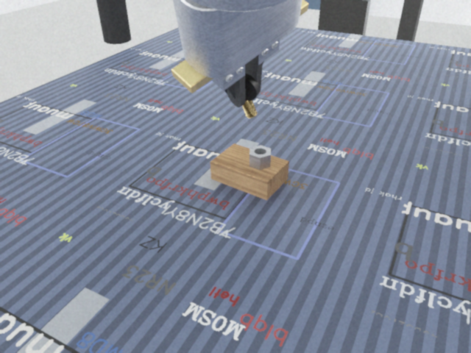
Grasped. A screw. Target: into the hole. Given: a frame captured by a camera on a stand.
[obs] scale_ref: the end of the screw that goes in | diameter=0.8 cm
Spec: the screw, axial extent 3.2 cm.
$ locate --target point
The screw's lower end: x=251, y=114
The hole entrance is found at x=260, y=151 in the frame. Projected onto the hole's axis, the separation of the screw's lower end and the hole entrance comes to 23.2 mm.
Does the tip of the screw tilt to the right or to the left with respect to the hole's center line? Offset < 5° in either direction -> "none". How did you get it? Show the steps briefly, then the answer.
Tip at x=251, y=114
10 mm back along its center line: x=247, y=103
If it were straight, that would be at x=252, y=101
The difference has a component of 4.7 px to the left
At about 1.49 px/mm, that's 4.7 / 1.49 = 3.2 mm
Its tail end leans asin(3.2 / 10) = 19° that way, so its tip points to the right
Answer: right
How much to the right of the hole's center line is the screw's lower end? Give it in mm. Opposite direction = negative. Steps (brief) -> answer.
Tip at x=251, y=114, hole at x=260, y=151
Gap along the axis ≈ 23.2 mm
Pushed straight in, it lands at x=251, y=144
Its miss has a component of 8.9 px to the left
Scale that way ≈ 1.41 px/mm
Offset = 8.9 / 1.41 = 6.3 mm
Answer: -6.3
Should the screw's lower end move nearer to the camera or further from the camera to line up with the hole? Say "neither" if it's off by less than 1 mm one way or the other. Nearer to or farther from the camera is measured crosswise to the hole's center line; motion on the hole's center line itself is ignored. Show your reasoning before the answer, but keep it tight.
Tip at x=251, y=114, hole at x=260, y=151
Gap along the axis ≈ 23.2 mm
Pushed straight in, it lands at x=251, y=144
Its miss has a component of 7.0 px further from the camera
Scale that way ≈ 0.72 px/mm
Offset = 7.0 / 0.72 = 9.7 mm
Answer: nearer
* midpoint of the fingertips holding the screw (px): x=244, y=97
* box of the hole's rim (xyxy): [254, 148, 266, 154]
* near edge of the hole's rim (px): x=260, y=154
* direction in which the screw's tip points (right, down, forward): [0.33, 0.69, 0.64]
